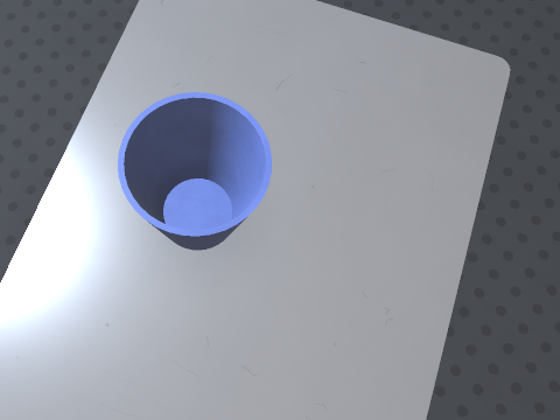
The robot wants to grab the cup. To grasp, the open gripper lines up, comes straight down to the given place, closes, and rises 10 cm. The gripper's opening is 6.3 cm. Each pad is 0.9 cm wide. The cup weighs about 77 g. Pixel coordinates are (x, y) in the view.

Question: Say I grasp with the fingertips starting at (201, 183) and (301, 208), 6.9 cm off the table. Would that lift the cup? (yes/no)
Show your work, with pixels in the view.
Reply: Way in: clear.
The fingers overlap it by 2.8 cm from their tips.
Width at the pads: 0.7 cm
Once gripped, the pads press on it about 5° from head-on.
Weight: about 77 g
Center of mass: (196, 192), 3.9 cm horizontally from the middle of where it's gripped
The pads can hold that.
Answer: yes
